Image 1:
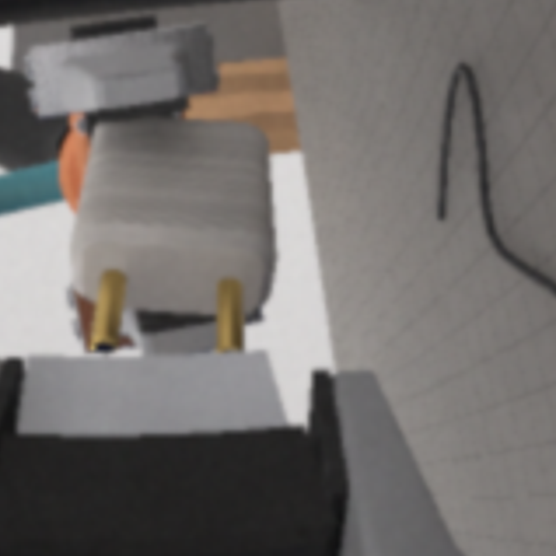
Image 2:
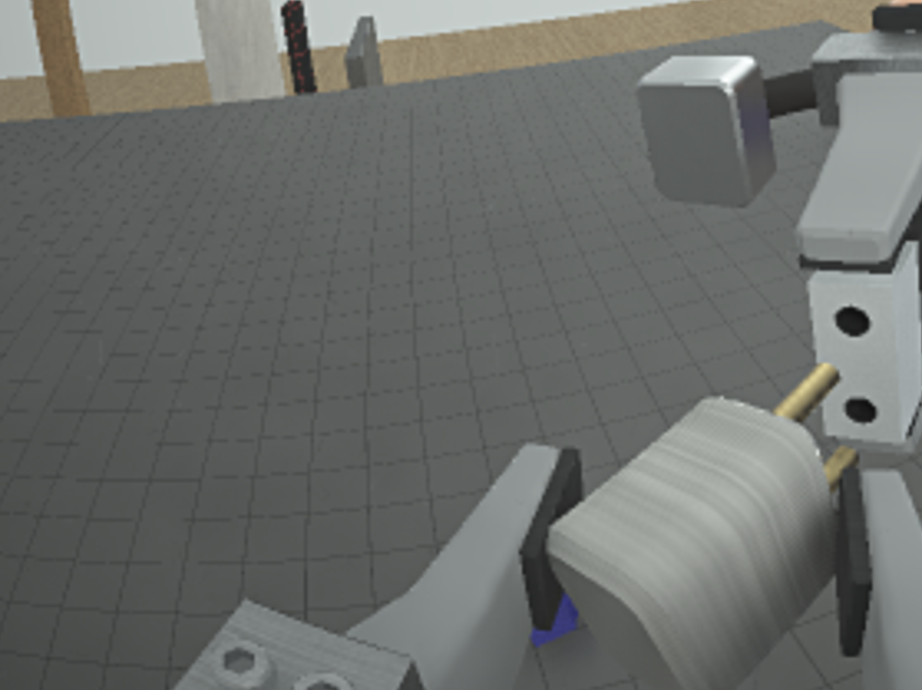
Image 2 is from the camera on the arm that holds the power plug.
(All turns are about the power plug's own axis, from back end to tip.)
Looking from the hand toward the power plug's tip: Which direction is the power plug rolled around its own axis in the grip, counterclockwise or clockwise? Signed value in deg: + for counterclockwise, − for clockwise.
+17
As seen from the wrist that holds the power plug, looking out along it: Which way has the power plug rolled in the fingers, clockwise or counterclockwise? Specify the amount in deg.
counterclockwise, 17 degrees
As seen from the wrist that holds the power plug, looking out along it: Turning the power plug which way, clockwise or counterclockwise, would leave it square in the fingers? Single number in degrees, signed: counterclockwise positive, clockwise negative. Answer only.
-17
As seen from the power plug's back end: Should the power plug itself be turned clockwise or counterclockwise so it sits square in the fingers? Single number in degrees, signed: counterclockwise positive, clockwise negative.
-17
